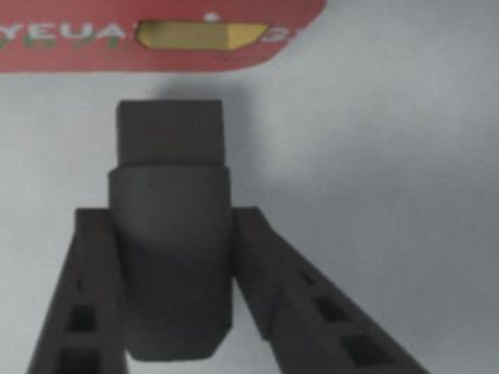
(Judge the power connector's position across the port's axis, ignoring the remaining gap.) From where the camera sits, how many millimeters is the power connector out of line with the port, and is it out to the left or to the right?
6.7 mm, to the left
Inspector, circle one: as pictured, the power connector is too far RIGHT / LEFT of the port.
Left
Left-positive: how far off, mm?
6.7 mm
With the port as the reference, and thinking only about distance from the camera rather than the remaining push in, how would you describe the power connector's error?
Further from the camera than the target
